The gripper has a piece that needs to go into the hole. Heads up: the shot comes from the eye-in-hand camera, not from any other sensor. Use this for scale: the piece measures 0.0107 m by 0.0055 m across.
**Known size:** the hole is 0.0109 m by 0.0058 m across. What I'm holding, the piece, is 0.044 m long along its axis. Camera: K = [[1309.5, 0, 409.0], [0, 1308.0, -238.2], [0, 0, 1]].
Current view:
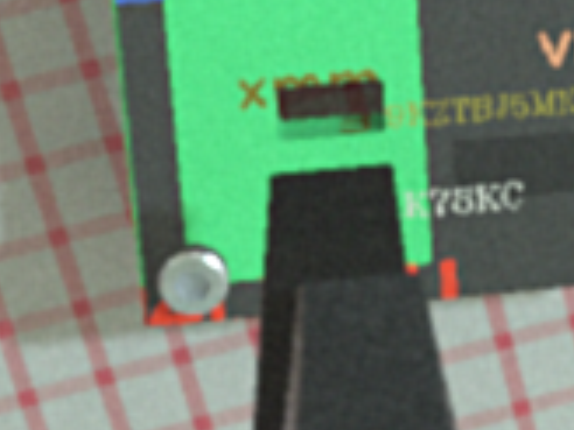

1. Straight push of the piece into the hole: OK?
Yes. It's lined up and straight, so slide it straight in.
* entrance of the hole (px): [330, 110]
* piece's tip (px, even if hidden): [333, 195]
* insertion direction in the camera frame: [-0.07, -0.16, 0.98]
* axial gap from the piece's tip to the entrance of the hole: 17.0 mm
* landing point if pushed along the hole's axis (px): [330, 110]
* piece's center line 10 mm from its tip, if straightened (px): [335, 257]
